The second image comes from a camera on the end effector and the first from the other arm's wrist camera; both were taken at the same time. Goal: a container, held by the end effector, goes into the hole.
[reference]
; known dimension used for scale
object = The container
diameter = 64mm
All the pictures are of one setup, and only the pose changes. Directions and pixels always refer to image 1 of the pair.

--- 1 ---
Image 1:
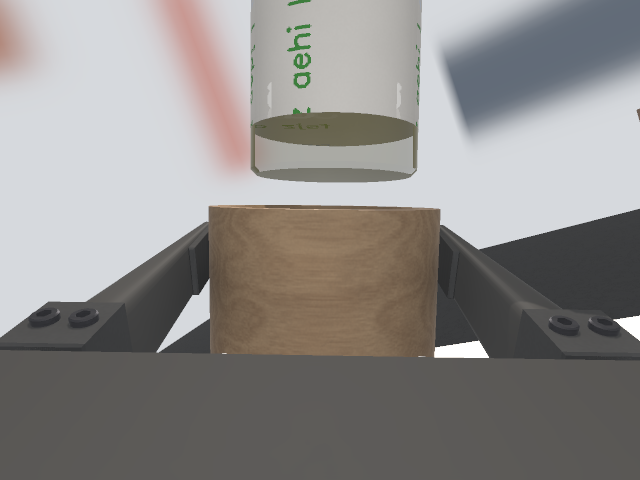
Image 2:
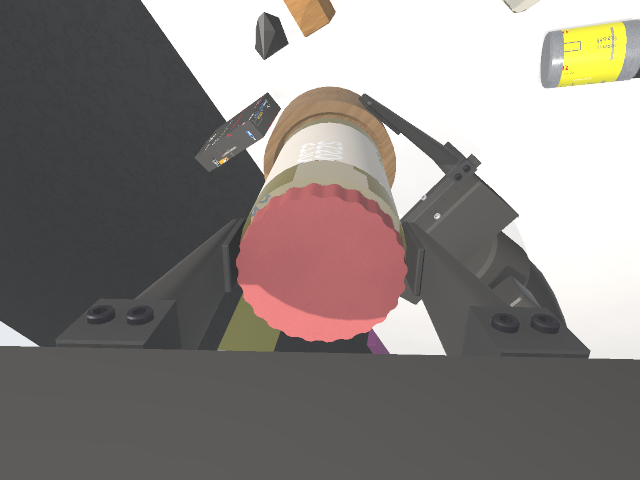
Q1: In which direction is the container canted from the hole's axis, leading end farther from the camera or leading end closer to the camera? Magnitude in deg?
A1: 2 degrees closer
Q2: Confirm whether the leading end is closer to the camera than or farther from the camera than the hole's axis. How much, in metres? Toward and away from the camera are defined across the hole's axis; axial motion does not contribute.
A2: 0.003 m farther
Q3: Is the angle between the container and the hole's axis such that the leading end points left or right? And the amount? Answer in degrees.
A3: 0 degrees
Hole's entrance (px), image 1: (324, 206)
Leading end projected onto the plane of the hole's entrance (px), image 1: (332, 206)

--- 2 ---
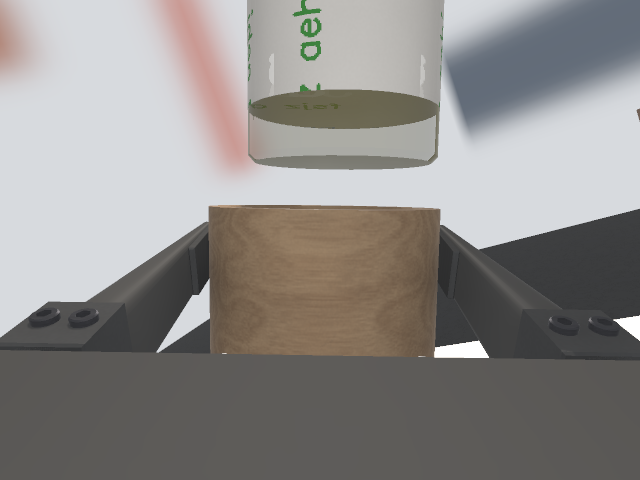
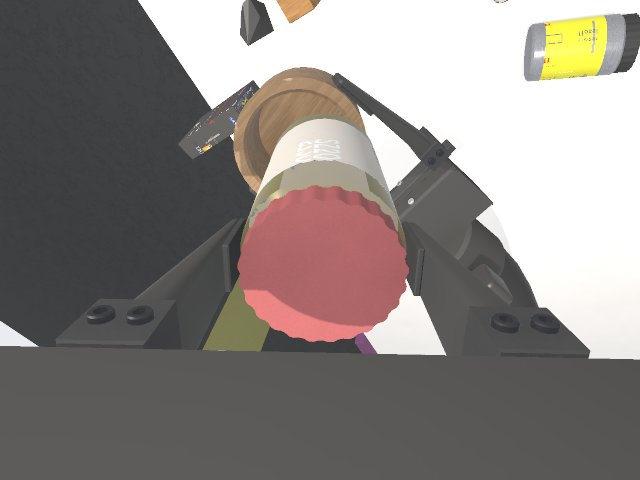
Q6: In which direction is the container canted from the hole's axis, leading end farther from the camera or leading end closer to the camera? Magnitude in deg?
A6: 0 degrees
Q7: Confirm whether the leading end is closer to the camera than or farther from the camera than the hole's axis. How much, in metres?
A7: 0.016 m closer
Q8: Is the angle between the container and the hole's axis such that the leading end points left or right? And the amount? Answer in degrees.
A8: 0 degrees
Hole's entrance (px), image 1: (324, 206)
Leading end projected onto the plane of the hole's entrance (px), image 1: (341, 208)

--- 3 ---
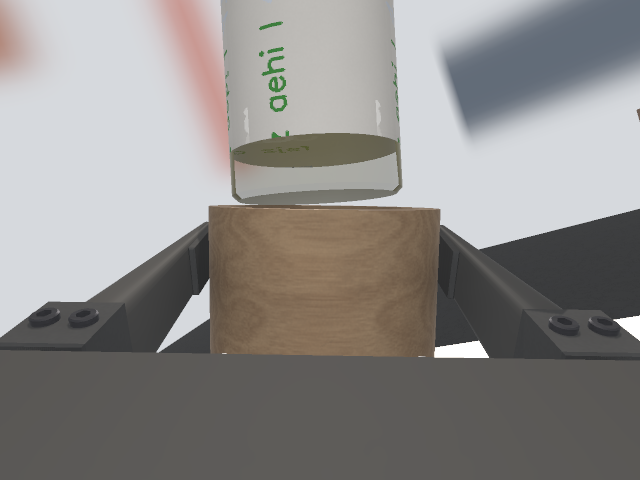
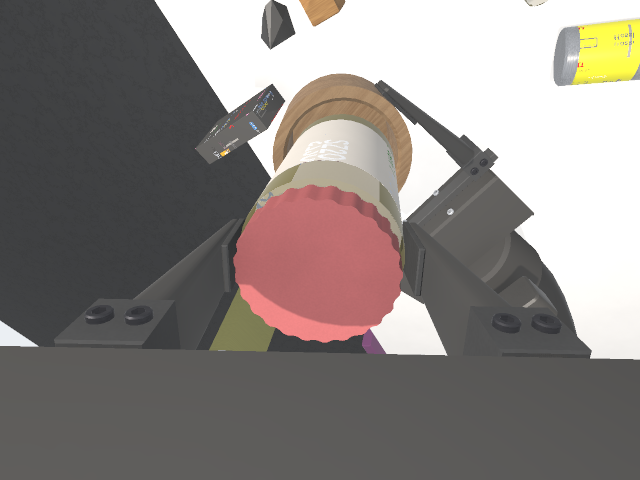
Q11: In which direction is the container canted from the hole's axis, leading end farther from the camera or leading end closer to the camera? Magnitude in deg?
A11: 5 degrees closer
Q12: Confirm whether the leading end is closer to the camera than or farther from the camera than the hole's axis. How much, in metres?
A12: 0.002 m closer
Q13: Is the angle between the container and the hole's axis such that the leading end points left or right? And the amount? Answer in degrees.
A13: 4 degrees right
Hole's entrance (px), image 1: (324, 206)
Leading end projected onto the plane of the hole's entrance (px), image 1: (317, 206)

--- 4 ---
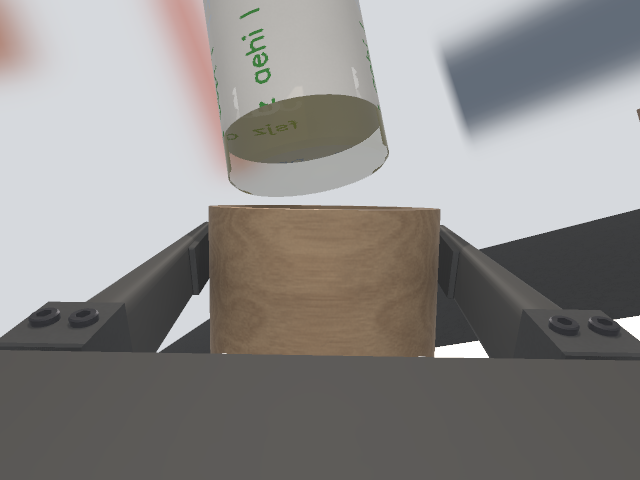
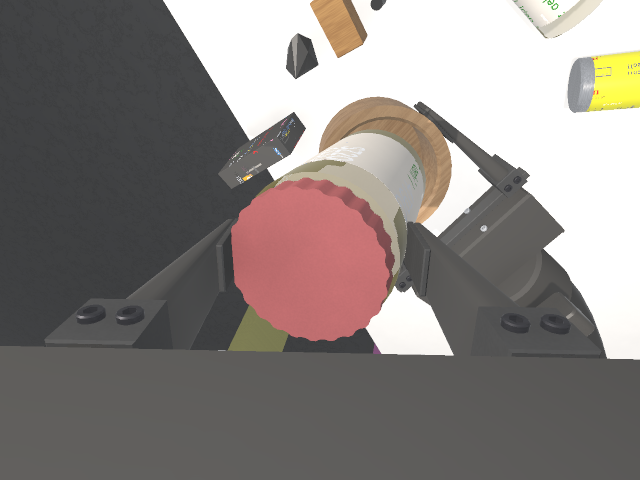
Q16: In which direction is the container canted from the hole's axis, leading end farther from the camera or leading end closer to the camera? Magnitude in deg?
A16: 14 degrees closer
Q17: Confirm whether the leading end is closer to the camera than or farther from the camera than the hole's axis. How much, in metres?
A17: 0.006 m farther
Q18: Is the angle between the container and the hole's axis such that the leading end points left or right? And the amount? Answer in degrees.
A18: 10 degrees right
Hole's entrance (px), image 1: (324, 206)
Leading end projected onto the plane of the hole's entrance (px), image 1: (309, 206)

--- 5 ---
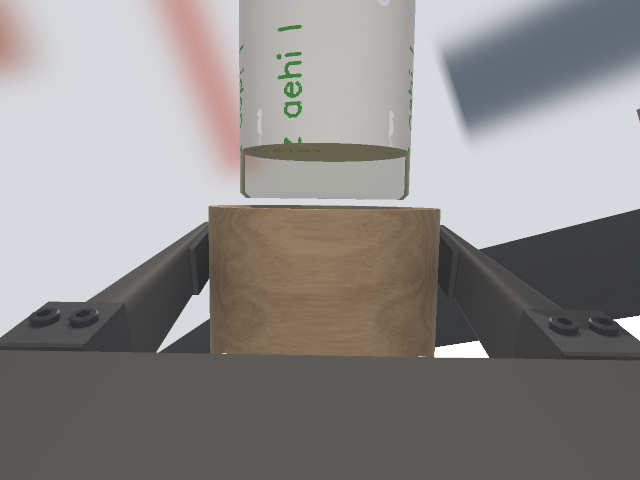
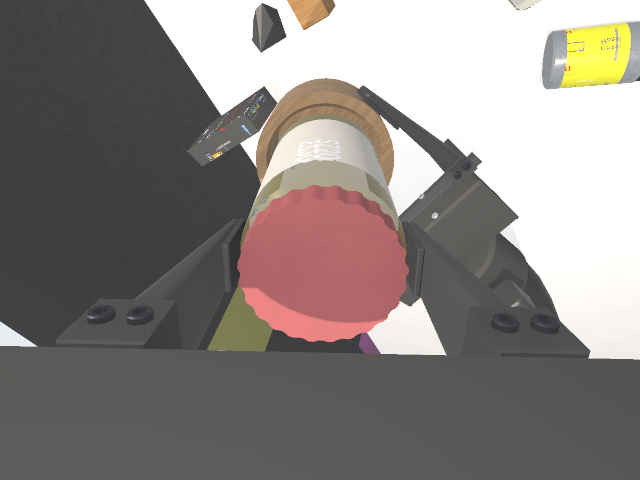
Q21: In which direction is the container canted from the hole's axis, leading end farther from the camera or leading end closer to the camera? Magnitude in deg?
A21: 0 degrees
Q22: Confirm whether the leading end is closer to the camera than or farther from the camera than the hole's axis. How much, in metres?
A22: 0.000 m
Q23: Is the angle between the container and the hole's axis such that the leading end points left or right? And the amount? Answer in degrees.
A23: 0 degrees
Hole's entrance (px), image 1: (324, 206)
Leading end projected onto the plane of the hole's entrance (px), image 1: (324, 206)

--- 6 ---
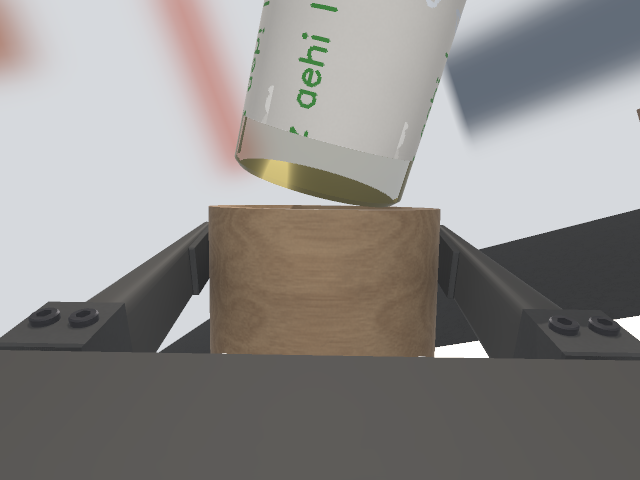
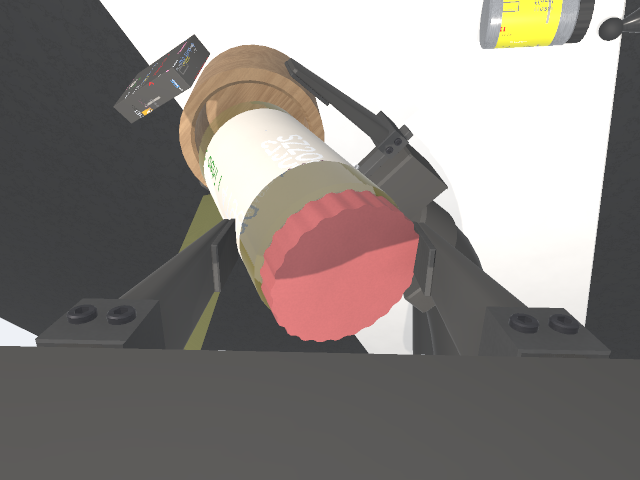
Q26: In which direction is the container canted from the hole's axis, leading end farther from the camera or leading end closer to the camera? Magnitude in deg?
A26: 12 degrees farther
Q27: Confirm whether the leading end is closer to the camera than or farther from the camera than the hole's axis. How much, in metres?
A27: 0.002 m closer
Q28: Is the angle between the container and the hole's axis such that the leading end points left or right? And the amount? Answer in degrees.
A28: 14 degrees left
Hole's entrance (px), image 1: (324, 206)
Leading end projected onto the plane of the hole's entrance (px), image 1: (317, 206)
